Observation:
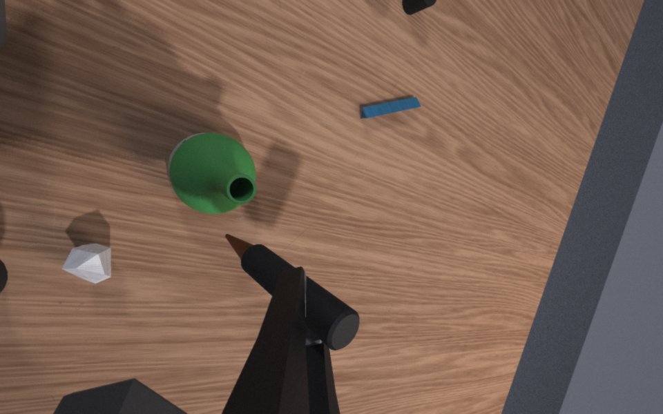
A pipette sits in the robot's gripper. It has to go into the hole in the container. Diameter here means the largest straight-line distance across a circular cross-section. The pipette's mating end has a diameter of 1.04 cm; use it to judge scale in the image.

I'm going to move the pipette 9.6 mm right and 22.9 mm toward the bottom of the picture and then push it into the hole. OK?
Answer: Not yet. That move goes the wrong way. Tilt the pipette's back end 10° left and 6° toward the top of the picture, pivoting on its tip. Shift the pipette 9.6 mm right and 22.9 mm toward the top of the picture. Then guide it straight in.
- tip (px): (226, 235)
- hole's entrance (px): (241, 189)
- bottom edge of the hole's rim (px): (242, 200)
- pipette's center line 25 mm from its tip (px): (249, 254)
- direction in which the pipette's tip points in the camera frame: [-0.65, -0.27, 0.71]
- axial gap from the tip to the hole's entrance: 2.1 mm
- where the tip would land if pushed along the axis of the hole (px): (226, 234)
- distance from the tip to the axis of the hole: 24.8 mm
